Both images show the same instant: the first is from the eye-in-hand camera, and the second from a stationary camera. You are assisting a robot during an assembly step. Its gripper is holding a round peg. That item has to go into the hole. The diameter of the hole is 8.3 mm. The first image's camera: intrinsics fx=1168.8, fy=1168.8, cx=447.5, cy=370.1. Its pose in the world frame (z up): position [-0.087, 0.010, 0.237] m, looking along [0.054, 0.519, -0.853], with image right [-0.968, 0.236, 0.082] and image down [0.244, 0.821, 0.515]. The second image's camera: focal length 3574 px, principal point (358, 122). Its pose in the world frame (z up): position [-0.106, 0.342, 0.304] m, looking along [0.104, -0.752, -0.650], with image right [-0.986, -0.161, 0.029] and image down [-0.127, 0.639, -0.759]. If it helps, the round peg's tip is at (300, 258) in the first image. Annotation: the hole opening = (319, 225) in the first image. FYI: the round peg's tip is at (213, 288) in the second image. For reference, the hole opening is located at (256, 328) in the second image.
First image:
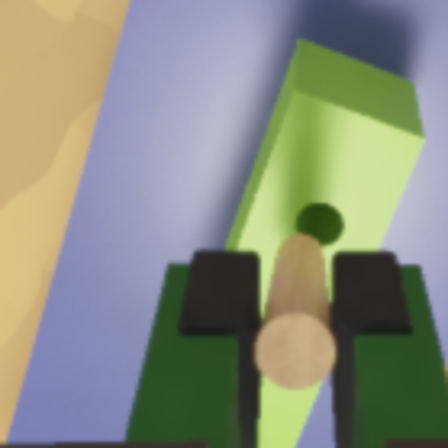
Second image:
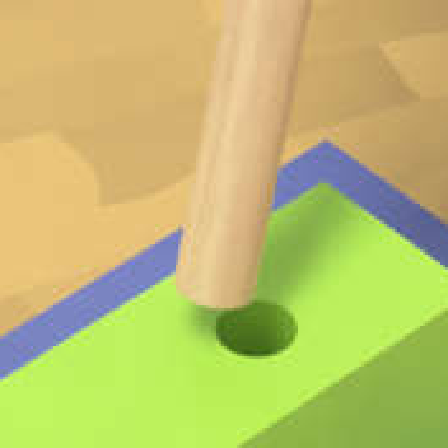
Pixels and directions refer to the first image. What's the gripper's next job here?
Tilt the round peg's rear end 18° away from the camera, pivoting on its tip. Shift the round peg 3 mm right and 3 mm toward the camera. Then guide it straight in.

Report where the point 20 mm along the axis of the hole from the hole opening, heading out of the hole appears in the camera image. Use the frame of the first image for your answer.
(318, 278)

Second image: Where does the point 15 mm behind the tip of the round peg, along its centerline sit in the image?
(239, 153)

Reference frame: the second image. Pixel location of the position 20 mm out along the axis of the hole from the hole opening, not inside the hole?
(258, 179)

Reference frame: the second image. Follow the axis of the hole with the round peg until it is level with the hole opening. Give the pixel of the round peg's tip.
(213, 337)

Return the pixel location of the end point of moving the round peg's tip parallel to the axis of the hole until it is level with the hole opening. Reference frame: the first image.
(301, 241)
